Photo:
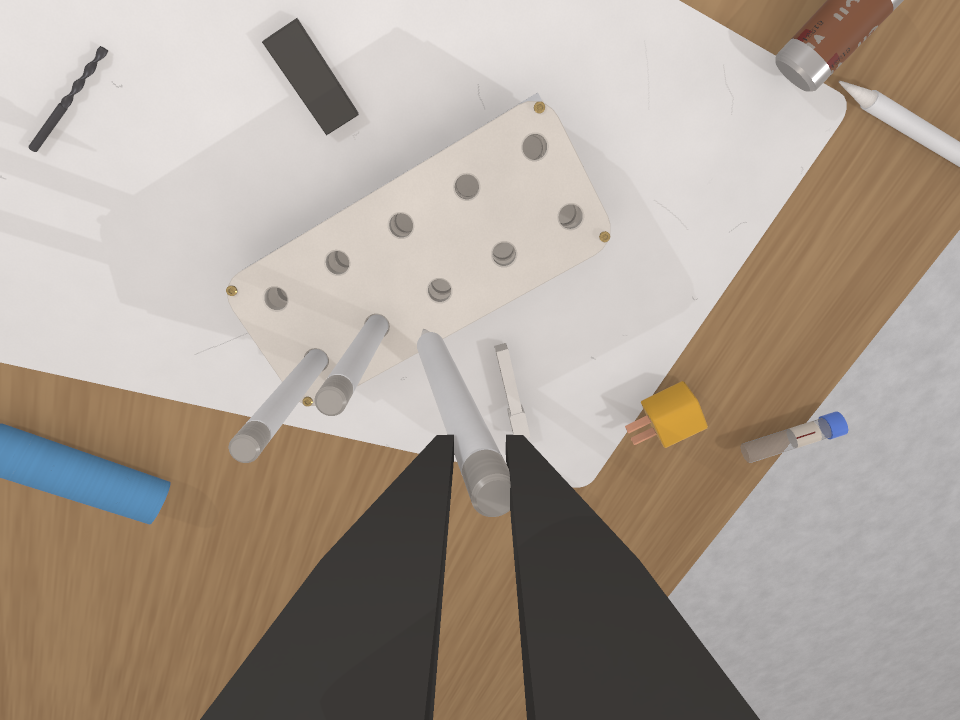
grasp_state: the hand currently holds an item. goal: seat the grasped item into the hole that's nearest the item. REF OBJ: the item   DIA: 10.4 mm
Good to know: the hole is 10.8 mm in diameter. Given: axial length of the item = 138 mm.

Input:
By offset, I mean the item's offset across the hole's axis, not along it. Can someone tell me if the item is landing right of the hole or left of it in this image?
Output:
It's landing left of it.
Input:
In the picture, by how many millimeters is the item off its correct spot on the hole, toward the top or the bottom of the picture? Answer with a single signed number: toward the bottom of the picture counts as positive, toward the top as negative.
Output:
+8.3 mm
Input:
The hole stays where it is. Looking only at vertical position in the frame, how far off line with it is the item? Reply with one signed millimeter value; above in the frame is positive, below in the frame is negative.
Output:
-8.3 mm
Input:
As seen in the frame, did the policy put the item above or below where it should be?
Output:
Below
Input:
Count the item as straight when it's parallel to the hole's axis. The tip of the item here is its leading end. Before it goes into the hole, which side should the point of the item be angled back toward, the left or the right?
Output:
It should be angled back toward the right.
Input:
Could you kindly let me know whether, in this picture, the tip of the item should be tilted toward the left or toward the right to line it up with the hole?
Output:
The tip should be tilted toward the right.
